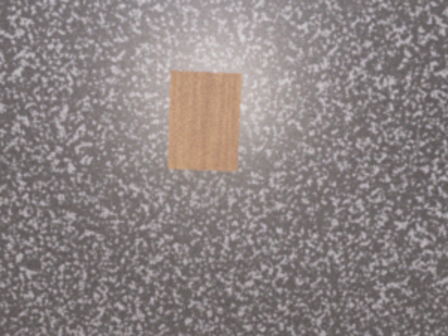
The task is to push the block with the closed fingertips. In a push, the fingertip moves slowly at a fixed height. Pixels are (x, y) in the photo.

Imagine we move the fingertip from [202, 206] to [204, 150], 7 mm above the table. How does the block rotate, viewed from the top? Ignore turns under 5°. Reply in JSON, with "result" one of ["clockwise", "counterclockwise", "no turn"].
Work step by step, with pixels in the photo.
In the photo, it goes mostly up.
The center of mass is at [205, 120].
The push's line passes through the center of mass.
Pushing up, through the center of mass, slides it with almost no turn.
Answer: {"result": "no turn"}
